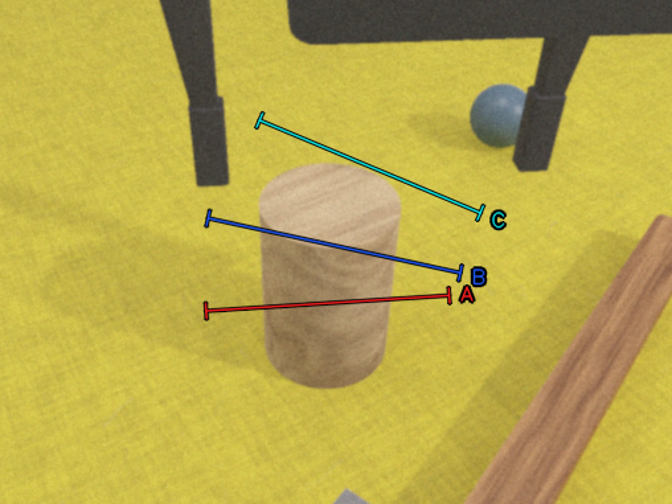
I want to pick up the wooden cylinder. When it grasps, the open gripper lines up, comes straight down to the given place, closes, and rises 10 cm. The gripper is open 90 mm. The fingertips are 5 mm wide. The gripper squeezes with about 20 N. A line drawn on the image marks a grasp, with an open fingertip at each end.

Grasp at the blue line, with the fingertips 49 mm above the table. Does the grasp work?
Yes.
